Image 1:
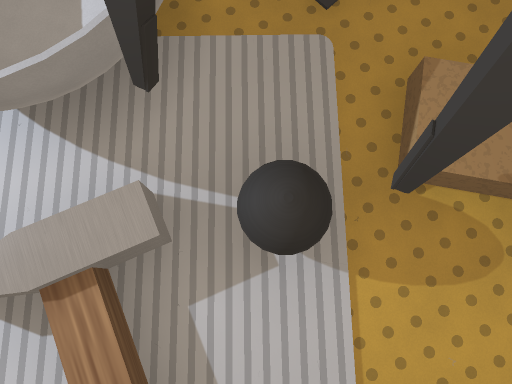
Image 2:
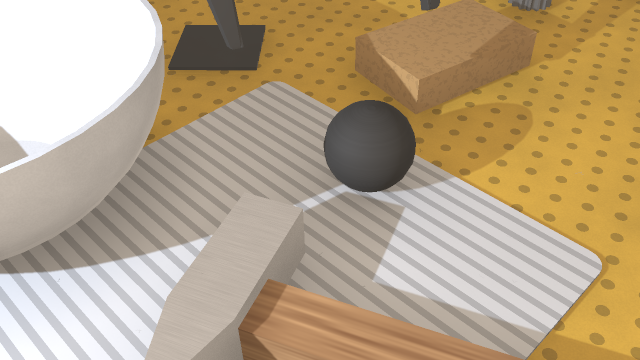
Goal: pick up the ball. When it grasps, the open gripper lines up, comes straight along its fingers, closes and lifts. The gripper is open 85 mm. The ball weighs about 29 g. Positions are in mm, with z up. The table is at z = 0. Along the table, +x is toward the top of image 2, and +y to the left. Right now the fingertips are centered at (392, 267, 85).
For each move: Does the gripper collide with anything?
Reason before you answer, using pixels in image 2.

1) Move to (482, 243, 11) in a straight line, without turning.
Path of the gripper's tip: (337, 28) to (374, 68)
Height above the table: 85 mm to 11 mm
After 96 mm, a finger hits the box at (432, 47).
Answer: Yes
